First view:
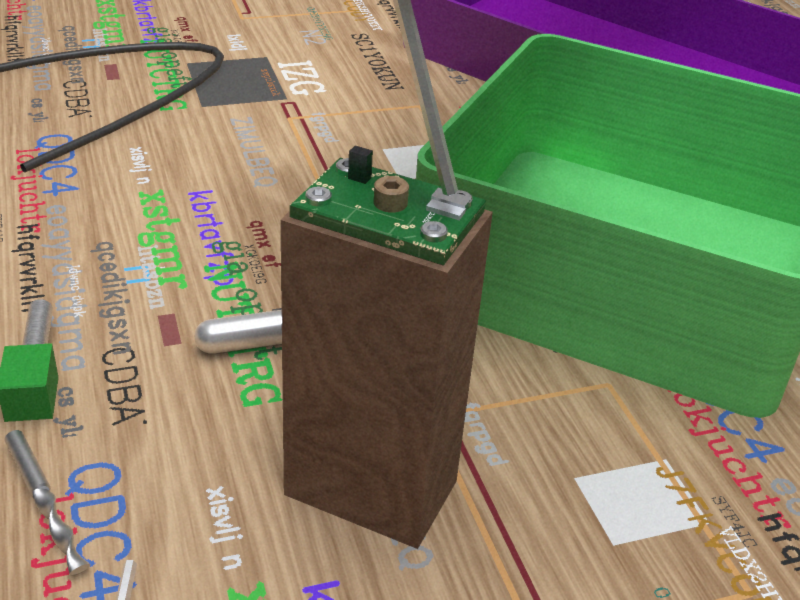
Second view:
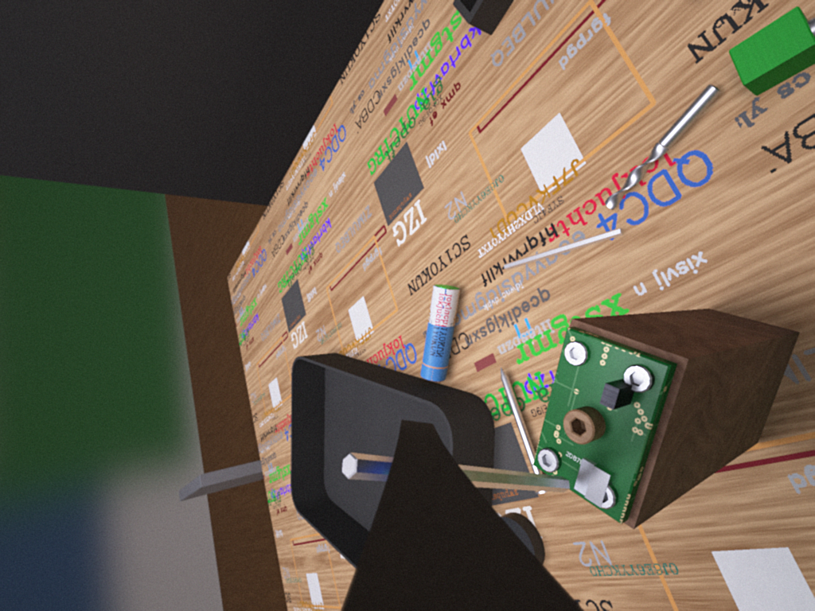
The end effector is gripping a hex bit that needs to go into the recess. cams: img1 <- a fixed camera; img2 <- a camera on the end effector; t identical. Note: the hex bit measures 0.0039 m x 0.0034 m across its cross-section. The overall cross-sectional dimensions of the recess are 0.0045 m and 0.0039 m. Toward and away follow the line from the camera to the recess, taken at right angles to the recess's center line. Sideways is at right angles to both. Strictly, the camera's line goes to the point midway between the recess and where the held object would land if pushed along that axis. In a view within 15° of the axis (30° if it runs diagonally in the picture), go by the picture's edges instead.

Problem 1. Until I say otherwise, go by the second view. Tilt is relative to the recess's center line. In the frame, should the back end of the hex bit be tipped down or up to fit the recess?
down
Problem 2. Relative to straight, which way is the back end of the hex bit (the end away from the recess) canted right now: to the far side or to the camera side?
Camera side
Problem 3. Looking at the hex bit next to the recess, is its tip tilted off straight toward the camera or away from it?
Its tip is tilted off away from the camera.
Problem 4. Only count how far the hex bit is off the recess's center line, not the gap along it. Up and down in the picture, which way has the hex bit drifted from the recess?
Down
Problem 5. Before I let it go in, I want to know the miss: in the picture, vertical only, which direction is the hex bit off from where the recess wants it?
Down
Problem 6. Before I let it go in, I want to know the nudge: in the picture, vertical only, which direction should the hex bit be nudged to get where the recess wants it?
Up
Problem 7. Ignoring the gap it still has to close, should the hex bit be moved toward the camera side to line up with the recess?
Yes
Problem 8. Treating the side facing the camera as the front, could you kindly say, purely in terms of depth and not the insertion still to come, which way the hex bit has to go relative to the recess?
Toward the front
